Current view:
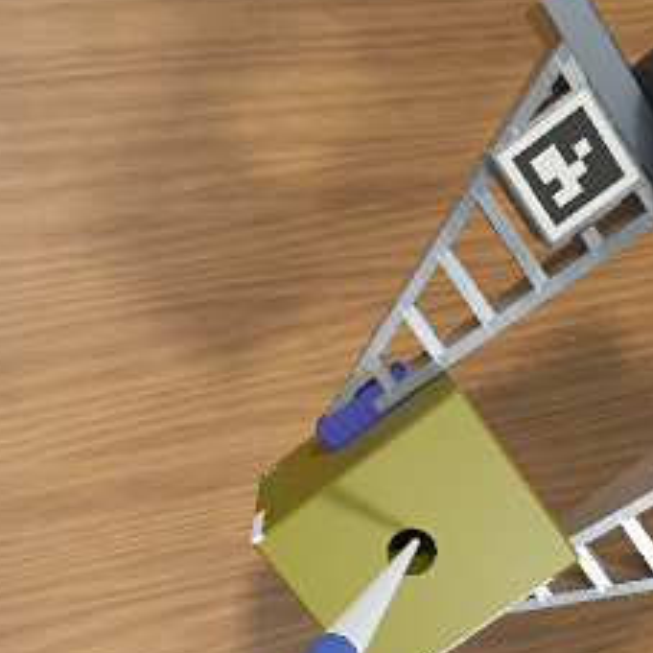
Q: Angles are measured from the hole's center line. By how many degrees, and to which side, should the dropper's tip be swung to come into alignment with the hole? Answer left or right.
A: 16.8 degrees, left
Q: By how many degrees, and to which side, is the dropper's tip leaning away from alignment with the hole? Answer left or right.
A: 16.8 degrees, right
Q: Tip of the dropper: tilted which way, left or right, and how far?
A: 16.8° to the right
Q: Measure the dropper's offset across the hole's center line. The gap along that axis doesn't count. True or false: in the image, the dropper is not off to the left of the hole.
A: True
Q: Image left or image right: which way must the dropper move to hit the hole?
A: Image left
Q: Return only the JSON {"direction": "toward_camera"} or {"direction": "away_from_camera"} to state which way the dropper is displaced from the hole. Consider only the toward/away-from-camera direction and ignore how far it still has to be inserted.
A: {"direction": "toward_camera"}
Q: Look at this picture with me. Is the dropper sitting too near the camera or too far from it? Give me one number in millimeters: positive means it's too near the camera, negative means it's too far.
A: +2.2 mm
